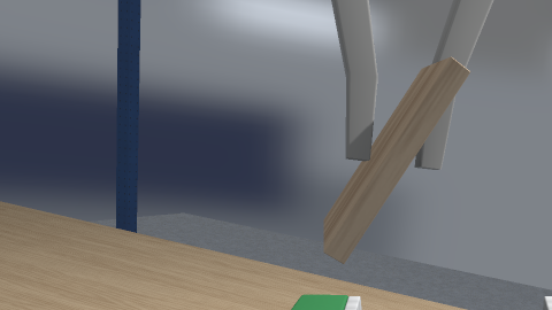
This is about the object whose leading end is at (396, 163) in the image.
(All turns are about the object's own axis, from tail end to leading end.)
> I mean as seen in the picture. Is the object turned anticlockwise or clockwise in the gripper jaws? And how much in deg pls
27 deg clockwise
